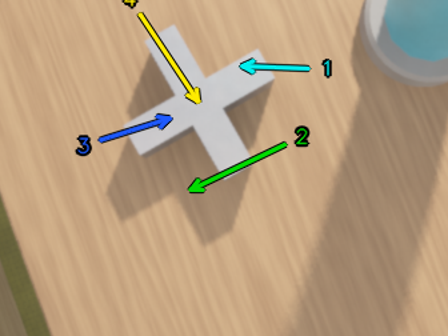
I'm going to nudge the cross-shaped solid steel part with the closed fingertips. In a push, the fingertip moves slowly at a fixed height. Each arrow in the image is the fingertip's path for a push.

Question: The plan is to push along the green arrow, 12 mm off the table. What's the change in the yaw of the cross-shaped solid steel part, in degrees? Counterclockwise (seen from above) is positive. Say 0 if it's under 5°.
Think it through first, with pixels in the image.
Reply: The push goes from (284, 144) to (191, 189).
In the image, it goes mostly left.
The center of mass is at (200, 105).
The push's line passes below the center of mass.
Pushing left, below the center of mass, turns it clockwise.
Answer: -38
